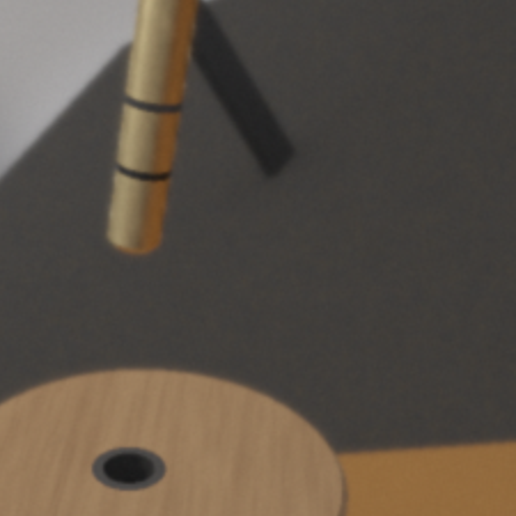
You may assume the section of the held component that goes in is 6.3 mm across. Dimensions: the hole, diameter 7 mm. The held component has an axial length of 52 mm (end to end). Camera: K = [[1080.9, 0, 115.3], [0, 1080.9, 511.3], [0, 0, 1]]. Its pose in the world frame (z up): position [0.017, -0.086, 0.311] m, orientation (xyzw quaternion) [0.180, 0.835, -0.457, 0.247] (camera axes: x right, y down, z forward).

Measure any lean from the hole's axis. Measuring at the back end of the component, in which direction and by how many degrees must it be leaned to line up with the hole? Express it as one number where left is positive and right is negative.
+7.6°

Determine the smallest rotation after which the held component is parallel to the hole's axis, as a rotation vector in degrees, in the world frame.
[-1, 8, -2]

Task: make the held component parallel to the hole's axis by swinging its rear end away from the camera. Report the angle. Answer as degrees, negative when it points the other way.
-2.9

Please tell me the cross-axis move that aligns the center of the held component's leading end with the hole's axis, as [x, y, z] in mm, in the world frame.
[1.2, 5.3, 0.0]

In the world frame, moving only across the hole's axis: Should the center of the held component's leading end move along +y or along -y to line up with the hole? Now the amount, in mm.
5 mm +y

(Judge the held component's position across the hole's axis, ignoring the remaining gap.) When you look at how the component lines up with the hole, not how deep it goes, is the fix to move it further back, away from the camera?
No

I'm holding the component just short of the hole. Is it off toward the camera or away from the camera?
It's off away from the camera.

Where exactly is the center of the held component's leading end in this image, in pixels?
(133, 246)

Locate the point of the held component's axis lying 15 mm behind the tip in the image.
(151, 118)

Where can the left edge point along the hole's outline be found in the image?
(102, 468)

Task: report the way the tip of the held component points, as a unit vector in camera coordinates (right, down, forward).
[-0.13, 0.81, 0.58]

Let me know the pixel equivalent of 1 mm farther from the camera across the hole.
4.5

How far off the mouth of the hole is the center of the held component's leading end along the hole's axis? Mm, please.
29 mm

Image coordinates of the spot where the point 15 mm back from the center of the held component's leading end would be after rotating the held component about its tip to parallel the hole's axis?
(133, 119)

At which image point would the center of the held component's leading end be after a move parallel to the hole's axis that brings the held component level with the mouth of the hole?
(132, 444)

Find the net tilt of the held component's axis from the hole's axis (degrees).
8.1
